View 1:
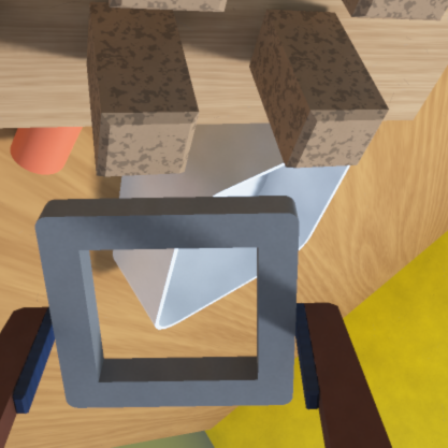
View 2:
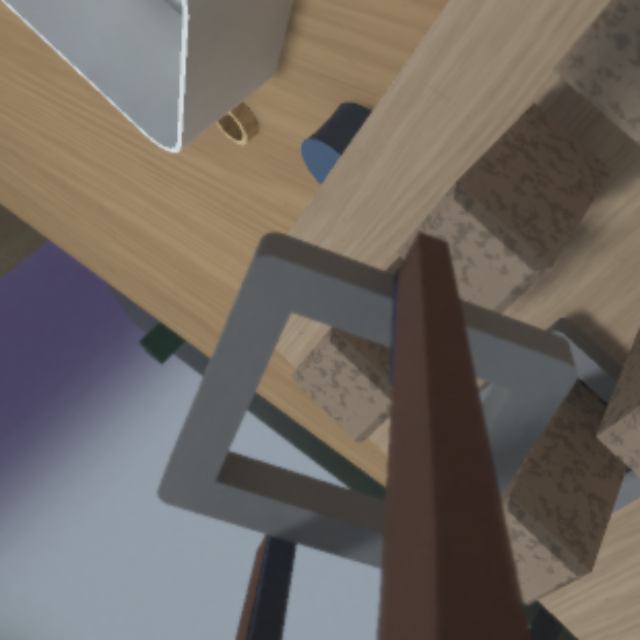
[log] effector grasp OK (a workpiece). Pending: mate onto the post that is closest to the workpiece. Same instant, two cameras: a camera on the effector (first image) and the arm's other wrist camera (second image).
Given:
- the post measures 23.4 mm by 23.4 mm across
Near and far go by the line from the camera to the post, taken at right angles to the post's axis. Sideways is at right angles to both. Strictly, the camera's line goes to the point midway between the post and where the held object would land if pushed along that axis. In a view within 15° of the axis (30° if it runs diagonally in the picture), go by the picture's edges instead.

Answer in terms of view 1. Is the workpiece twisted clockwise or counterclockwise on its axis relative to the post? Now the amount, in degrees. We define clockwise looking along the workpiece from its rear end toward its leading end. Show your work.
Across its leading end, its midline runs from (60, 298) to (292, 294)
Matched to the post, that would run from (59, 281) to (289, 311)
So it's rolled about 10° counterclockwise
Answer: 10 deg counterclockwise
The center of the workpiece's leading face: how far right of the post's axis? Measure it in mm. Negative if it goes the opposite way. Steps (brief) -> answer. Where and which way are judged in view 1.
Leading end at (176, 296), post at (147, 150)
Gap along the axis ≈ 40.0 mm
Pushed straight on, it lands at (150, 147)
Its miss has a component of 3.9 px right
Scale that way ≈ 4.06 px/mm
Offset = 3.9 / 4.06 = 1.0 mm
Answer: 1.0
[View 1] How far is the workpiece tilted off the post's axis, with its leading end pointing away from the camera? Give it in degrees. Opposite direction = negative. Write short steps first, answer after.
If it were straight, the workpiece would be seen about 65° from end-on
It's seen about 41° from end-on
Its rear end leans 65 - 41 = 24° closer to the camera, so its leading end points farther from the camera
Answer: 24
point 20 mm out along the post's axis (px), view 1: (158, 218)
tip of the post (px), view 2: (465, 264)
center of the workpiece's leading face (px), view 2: (361, 406)
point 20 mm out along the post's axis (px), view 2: (418, 323)
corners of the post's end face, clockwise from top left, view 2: (454, 199), (533, 271), (476, 325), (403, 258)
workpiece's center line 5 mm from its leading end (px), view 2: (360, 430)
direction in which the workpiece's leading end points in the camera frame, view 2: [0.00, -0.40, 0.92]
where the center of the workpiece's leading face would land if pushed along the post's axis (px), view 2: (468, 271)
